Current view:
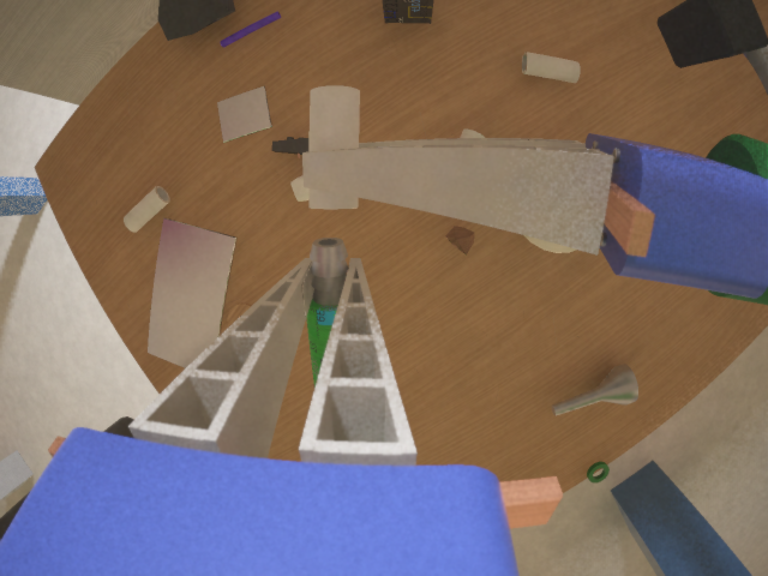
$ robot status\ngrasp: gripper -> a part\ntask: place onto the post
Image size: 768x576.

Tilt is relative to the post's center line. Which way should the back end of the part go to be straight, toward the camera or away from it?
Toward the camera, by 11°.
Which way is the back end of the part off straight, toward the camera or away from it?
Away from the camera, by 11°.
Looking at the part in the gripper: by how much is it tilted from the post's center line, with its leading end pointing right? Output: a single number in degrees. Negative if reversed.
-2
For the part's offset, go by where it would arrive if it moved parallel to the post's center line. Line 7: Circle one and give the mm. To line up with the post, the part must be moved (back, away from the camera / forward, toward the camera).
Forward, toward the camera, 16.3 mm
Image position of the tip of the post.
(328, 242)
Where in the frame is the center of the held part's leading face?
(333, 207)
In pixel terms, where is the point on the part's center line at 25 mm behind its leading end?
(333, 148)
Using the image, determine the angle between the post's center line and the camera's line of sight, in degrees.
71
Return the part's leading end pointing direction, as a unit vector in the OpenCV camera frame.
[-0.02, 0.97, 0.25]
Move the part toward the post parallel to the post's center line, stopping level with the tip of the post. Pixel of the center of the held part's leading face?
(334, 229)
